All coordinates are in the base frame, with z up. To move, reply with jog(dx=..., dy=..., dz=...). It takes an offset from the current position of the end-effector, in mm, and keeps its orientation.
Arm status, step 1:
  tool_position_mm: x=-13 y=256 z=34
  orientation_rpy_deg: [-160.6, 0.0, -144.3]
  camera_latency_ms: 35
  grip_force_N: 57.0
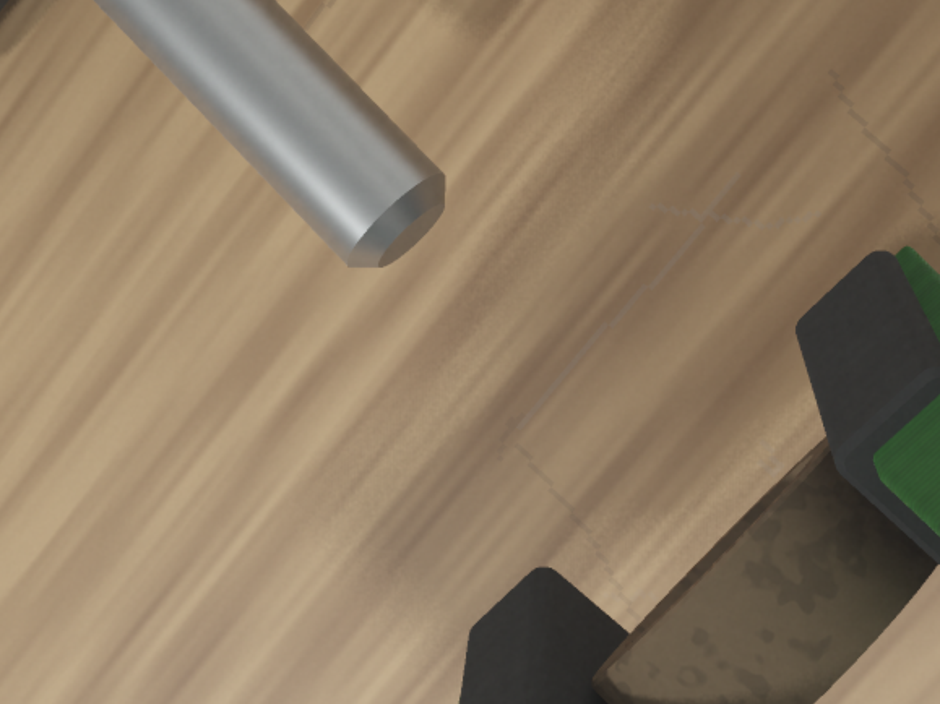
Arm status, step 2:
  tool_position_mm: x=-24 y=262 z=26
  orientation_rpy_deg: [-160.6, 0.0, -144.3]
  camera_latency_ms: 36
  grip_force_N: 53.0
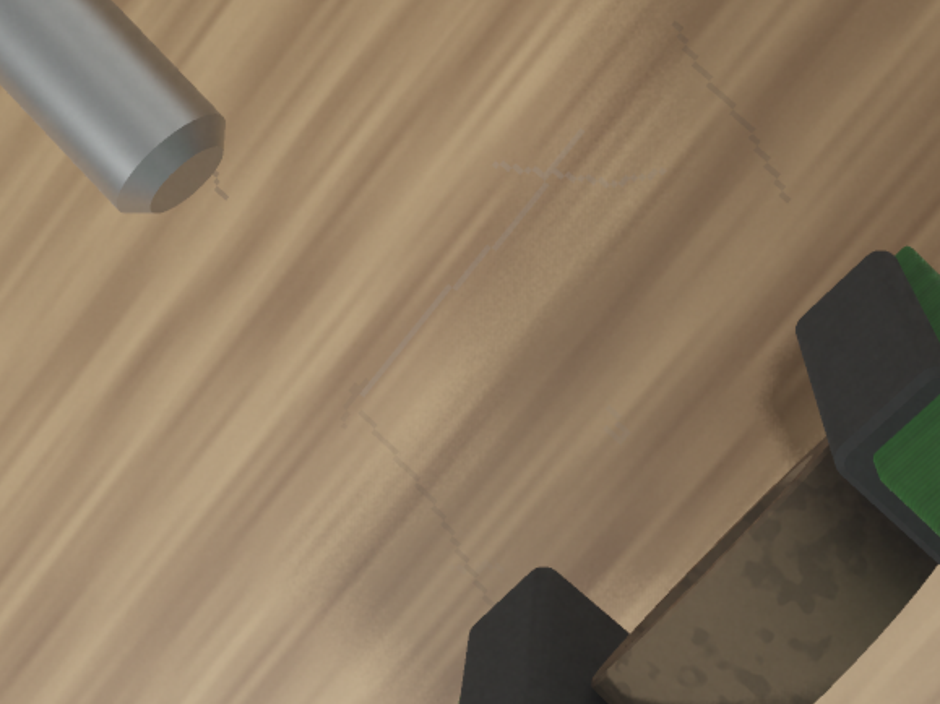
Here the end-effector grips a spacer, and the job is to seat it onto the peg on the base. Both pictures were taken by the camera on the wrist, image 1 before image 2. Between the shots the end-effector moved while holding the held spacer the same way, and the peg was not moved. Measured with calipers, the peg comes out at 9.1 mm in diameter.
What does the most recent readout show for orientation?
[-160.6, 0.0, -144.3]

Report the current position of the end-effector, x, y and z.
x=-24 y=262 z=26

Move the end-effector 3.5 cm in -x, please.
jog(dx=-35, dy=0, dz=0)
